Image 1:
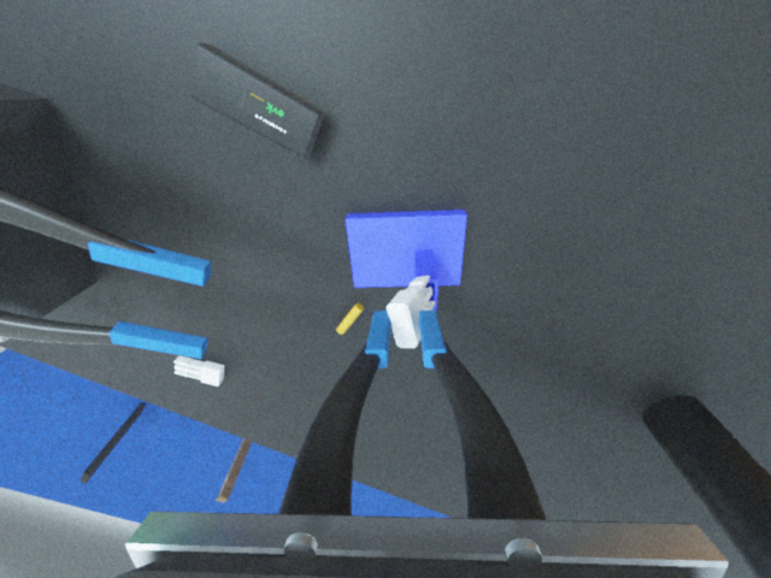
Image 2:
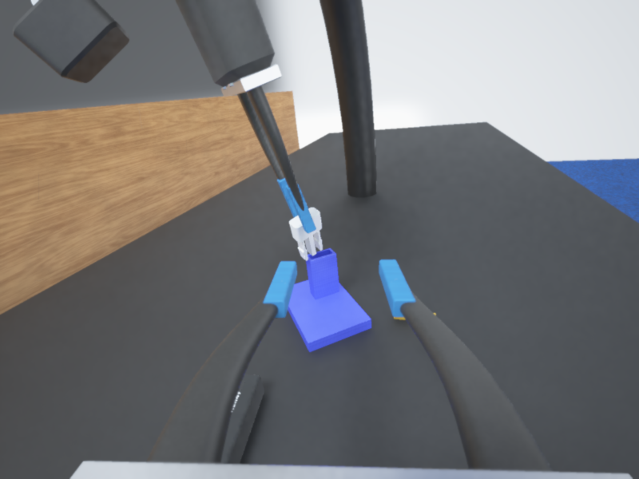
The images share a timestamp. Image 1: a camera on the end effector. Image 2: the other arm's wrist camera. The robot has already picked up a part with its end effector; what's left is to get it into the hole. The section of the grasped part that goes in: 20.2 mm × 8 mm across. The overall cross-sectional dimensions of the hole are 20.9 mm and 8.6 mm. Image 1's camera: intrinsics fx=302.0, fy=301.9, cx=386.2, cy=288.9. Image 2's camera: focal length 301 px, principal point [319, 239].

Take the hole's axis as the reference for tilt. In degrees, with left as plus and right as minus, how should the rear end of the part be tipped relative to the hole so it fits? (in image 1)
-18°
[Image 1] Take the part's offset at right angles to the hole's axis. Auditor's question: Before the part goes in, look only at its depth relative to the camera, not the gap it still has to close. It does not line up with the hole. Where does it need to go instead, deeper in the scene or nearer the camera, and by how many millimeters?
Deeper in the scene, 9 mm
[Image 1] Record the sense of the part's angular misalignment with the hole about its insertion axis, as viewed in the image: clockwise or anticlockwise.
anticlockwise
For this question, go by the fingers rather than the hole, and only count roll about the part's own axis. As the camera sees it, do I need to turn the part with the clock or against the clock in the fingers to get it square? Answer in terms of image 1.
with
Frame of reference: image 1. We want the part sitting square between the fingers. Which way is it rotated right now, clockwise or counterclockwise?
Right now it's rotated counterclockwise, by 13°.
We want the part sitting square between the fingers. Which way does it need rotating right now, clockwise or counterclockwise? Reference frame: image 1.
It needs rotating clockwise, by 13°.
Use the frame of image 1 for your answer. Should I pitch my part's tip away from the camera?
No.
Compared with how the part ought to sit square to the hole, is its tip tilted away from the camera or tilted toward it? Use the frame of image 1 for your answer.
Away from the camera
